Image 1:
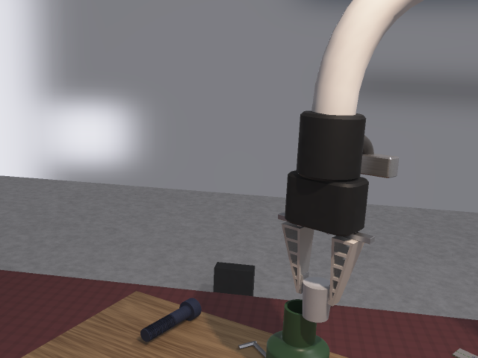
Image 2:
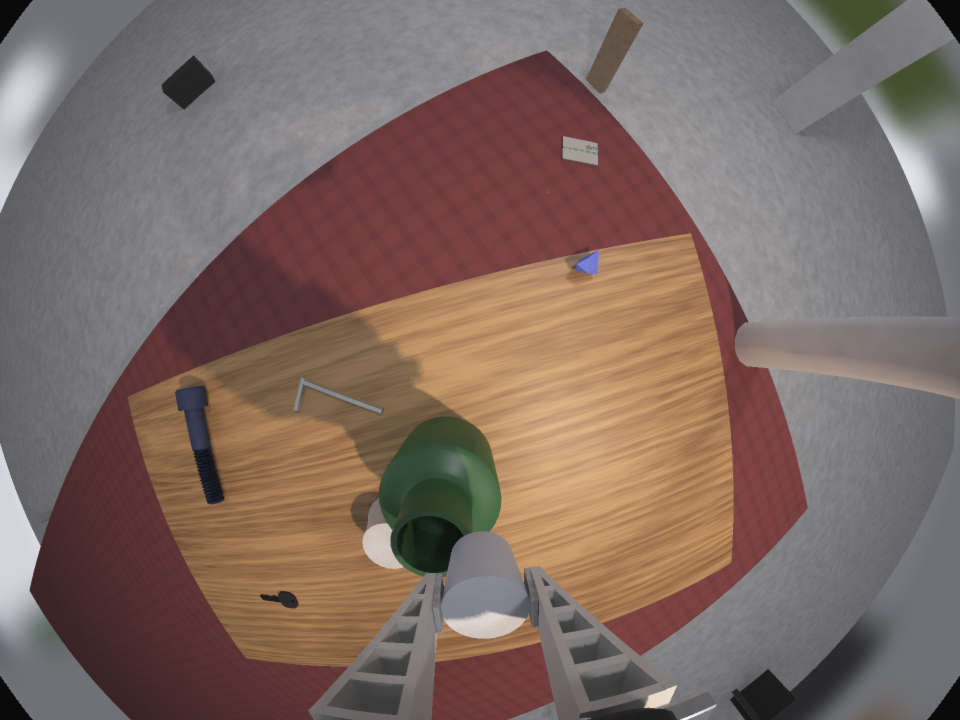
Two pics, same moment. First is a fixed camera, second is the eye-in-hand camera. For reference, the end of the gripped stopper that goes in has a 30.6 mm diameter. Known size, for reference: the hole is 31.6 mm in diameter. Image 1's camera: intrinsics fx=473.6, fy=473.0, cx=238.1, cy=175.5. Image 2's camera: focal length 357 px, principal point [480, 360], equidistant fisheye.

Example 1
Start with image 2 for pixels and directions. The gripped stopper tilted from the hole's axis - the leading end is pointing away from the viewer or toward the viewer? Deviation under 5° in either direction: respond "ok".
ok

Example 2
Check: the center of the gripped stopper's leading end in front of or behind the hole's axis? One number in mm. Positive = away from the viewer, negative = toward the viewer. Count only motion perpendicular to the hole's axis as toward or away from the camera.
4

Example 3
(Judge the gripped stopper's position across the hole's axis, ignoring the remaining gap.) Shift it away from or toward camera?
Toward

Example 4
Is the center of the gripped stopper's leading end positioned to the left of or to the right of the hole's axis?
right

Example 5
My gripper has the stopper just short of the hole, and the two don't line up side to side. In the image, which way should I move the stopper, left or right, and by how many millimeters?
Left, 23 mm
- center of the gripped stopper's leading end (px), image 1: [315, 316]
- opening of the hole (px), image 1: [301, 307]
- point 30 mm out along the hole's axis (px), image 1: [303, 282]
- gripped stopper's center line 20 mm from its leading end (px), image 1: [316, 298]
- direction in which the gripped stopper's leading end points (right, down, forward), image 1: [-0.05, 0.98, 0.20]
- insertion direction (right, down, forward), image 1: [-0.04, 0.98, 0.21]
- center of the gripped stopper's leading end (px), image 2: [481, 556]
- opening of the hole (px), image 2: [431, 545]
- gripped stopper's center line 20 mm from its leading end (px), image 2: [483, 581]
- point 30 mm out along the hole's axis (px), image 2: [424, 585]
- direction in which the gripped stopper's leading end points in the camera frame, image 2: [-0.03, -0.02, 1.00]
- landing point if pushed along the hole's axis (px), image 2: [481, 556]
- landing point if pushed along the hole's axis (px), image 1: [315, 316]

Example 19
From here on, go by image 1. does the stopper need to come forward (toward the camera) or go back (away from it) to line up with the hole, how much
back, 17 mm
